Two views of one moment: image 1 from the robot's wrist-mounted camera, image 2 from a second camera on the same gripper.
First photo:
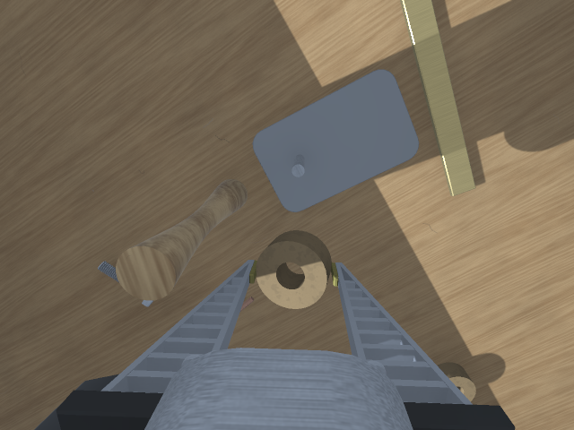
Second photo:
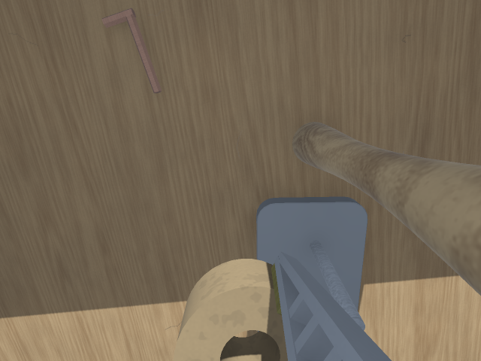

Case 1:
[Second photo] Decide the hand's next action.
Swing the grasped spacer's rear end 9° left and 8° away from the camera, pivoting on its leading end. Shift the grasped spacer 32.1 mm right and 27.2 mm away from the camera. Then guide it straight on.
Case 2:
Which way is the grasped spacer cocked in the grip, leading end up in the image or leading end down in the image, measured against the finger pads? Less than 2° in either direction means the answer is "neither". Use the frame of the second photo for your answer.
down
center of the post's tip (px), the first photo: x=298, y=170
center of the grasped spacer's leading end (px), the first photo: x=298, y=261
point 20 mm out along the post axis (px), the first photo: x=297, y=177
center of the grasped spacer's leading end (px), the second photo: x=243, y=315
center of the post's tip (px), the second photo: x=356, y=327
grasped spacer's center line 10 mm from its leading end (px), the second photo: x=247, y=339
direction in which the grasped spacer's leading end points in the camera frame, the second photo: [-0.11, -0.08, 0.99]
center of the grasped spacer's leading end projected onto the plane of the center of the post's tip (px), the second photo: x=244, y=282
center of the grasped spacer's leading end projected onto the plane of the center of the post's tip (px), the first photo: x=299, y=250
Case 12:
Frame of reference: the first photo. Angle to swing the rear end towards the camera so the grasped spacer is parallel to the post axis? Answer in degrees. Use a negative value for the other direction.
-1
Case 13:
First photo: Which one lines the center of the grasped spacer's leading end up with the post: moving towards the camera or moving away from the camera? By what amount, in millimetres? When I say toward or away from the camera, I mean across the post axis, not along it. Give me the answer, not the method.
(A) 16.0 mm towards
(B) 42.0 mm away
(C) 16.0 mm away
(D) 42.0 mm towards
D
